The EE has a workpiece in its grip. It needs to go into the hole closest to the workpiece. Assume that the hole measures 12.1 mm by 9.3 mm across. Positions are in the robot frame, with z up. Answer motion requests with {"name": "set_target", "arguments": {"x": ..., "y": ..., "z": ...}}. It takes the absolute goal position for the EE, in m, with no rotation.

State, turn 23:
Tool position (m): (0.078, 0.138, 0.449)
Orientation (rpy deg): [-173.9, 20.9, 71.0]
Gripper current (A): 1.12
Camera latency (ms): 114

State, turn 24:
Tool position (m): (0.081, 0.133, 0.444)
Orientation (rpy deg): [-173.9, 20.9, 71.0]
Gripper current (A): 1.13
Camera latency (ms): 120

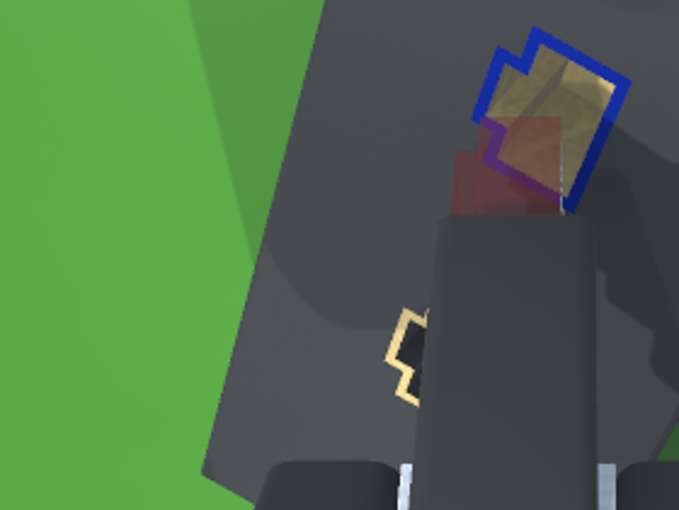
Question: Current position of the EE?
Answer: (0.081, 0.133, 0.444)

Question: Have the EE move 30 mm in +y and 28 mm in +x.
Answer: {"name": "set_target", "arguments": {"x": 0.109, "y": 0.163, "z": 0.444}}

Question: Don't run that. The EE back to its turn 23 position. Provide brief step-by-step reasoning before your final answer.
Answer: Now at (0.081, 0.133, 0.444)
Move by (-0.003, 0.005, 0.005)
x: 0.081 - 0.003 = 0.078
y: 0.133 + 0.005 = 0.138
z: 0.444 + 0.005 = 0.449
So: {"name": "set_target", "arguments": {"x": 0.078, "y": 0.138, "z": 0.449}}
